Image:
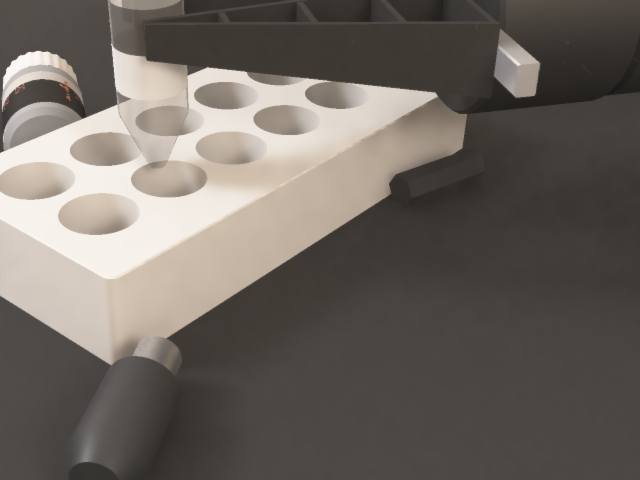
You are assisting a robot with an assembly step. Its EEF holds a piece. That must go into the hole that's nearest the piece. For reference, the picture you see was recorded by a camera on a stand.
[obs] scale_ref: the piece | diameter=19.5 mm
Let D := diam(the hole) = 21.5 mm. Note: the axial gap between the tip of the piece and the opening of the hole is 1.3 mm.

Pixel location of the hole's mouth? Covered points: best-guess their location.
(169, 178)
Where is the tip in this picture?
(157, 164)
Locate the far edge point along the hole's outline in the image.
(168, 160)
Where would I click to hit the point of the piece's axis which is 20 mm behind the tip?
(153, 101)
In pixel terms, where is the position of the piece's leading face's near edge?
(157, 168)
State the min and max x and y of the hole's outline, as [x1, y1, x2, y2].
[131, 160, 207, 197]
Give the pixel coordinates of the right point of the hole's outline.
(207, 177)
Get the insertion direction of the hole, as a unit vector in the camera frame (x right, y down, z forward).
[-0.05, 0.84, 0.54]
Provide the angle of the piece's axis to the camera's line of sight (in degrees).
60
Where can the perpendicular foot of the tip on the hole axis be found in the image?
(169, 174)
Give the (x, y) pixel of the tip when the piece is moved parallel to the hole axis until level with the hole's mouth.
(157, 168)
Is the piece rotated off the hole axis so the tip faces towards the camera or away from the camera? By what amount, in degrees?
2° away
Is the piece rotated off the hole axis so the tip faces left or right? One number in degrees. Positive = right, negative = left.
1
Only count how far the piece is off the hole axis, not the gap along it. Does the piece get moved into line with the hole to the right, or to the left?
right
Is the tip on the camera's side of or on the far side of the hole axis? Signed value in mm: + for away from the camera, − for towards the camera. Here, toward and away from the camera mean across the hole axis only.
6.1
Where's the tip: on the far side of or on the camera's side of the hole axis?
Far side
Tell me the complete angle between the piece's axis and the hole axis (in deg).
2
